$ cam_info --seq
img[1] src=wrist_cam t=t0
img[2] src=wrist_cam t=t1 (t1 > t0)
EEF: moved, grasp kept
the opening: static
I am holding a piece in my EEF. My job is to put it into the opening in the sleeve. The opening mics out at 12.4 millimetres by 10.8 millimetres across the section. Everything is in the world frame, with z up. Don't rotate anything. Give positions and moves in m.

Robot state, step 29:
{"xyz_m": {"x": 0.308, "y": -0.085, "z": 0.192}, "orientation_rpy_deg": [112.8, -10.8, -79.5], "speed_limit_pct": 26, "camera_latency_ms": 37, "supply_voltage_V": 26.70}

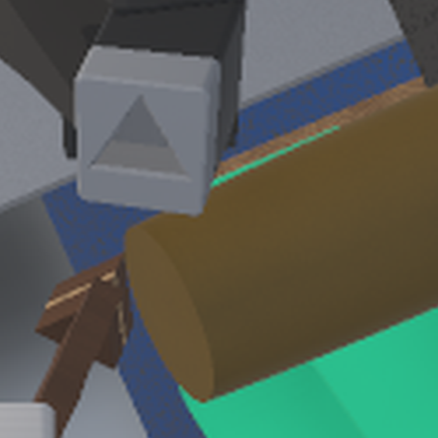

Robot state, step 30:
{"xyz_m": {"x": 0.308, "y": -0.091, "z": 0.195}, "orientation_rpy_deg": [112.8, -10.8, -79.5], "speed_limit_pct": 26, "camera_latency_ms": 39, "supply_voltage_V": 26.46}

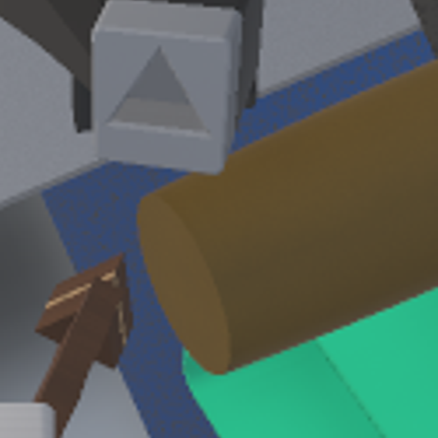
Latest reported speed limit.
26%
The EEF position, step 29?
{"x": 0.308, "y": -0.085, "z": 0.192}
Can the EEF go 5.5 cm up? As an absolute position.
{"x": 0.308, "y": -0.091, "z": 0.250}
